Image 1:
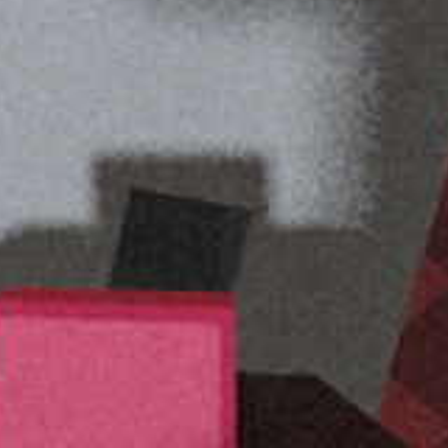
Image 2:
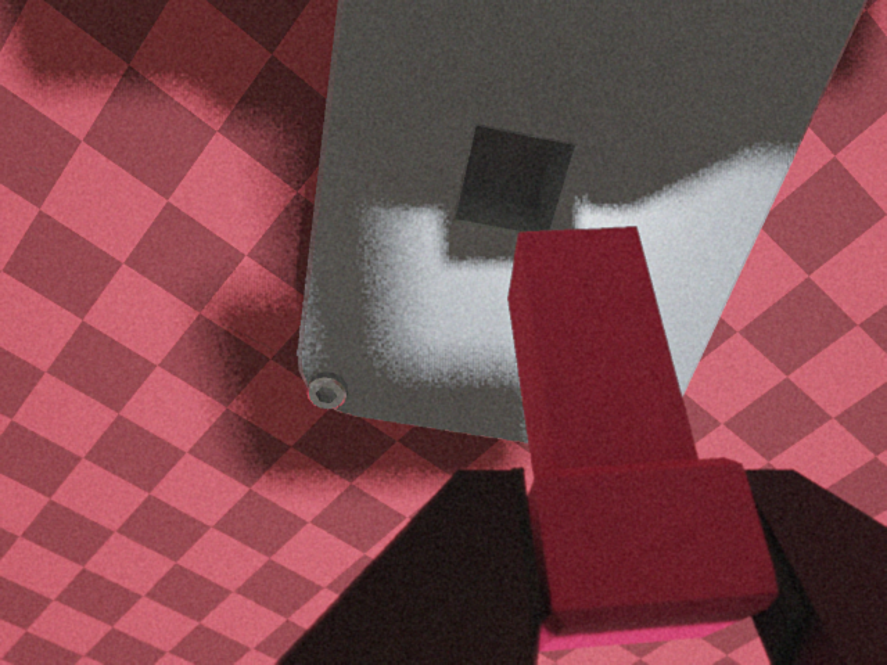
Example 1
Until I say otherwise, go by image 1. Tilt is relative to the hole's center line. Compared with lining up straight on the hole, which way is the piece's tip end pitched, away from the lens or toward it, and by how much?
Away from the lens, 28°

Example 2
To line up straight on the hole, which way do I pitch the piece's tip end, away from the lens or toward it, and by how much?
Toward the lens, 28°

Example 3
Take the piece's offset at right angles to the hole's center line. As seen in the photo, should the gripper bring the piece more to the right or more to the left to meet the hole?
It should bring it more to the right.

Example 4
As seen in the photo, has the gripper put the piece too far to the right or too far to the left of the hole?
It has put it too far to the left.

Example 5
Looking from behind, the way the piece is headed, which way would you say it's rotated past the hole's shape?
Counterclockwise.

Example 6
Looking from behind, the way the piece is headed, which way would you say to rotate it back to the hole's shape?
Clockwise.

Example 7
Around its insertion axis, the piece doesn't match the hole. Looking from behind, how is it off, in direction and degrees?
Counter-clockwise by 12°

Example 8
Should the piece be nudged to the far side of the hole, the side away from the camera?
Yes

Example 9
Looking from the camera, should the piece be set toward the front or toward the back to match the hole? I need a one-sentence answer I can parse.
It should be set toward the back.

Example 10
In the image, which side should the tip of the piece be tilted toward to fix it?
Left

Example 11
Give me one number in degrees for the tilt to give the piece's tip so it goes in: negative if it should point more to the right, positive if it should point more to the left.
+3°
